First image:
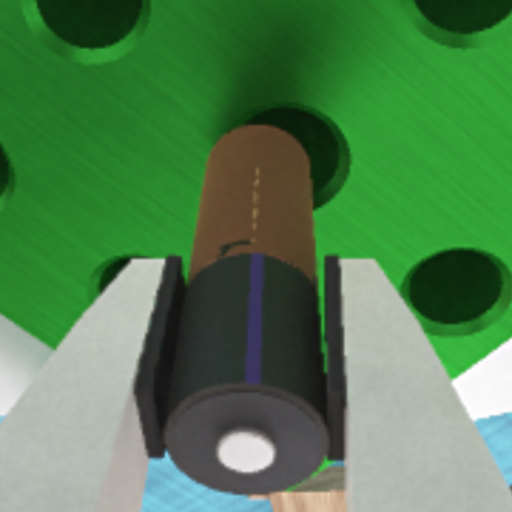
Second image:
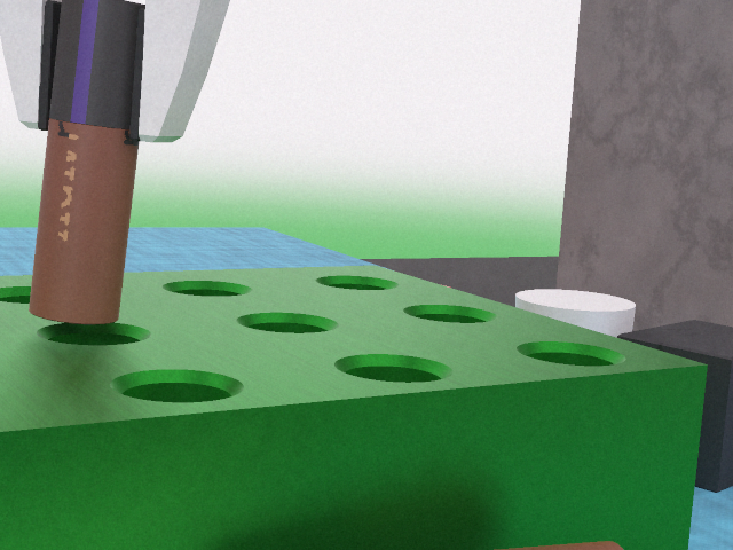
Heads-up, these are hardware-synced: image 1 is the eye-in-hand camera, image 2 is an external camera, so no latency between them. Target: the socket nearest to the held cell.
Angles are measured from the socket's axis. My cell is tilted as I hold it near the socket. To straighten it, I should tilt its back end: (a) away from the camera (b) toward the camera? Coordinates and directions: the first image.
a
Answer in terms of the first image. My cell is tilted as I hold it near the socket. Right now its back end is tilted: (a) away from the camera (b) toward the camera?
b
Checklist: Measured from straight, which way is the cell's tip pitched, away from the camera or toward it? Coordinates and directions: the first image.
The tip is pitched 3° away from the camera.
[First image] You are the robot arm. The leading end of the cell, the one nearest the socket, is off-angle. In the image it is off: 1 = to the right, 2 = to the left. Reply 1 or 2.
2
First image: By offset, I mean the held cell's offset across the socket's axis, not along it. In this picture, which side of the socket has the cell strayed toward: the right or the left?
It has strayed toward the left.
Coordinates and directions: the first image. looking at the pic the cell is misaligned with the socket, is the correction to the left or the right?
to the right
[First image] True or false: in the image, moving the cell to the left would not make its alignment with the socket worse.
False
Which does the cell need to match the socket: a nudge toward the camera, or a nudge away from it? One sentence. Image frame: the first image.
It needs a nudge toward the camera.
